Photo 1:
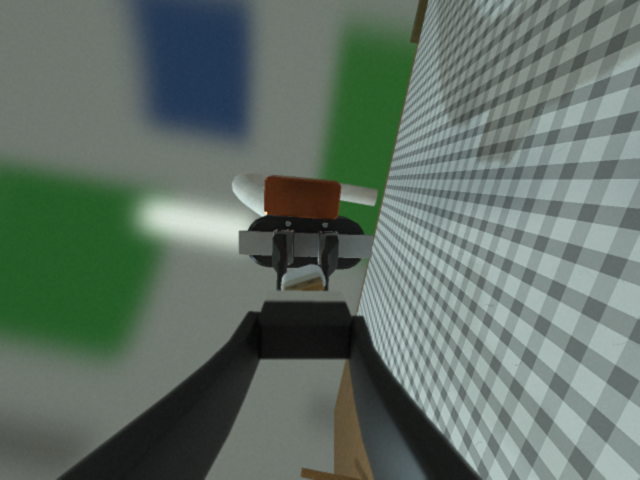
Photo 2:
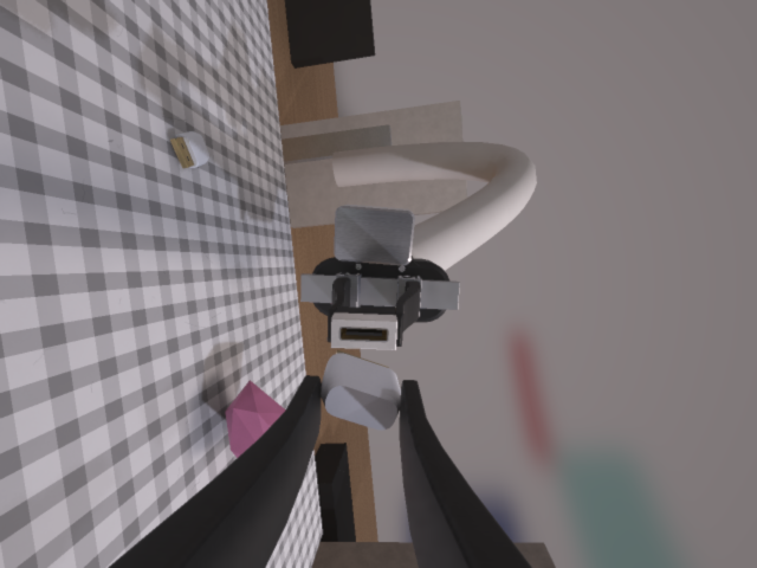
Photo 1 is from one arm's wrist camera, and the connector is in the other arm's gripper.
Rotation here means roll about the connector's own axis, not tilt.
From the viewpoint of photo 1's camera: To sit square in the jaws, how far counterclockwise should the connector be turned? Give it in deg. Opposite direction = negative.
-18
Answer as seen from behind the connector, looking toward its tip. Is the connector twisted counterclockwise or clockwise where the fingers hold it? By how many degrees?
Clockwise, 18°
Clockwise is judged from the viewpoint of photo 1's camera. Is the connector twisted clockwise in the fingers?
No
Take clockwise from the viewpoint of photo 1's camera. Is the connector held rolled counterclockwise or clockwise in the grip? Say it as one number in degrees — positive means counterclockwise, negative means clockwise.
18
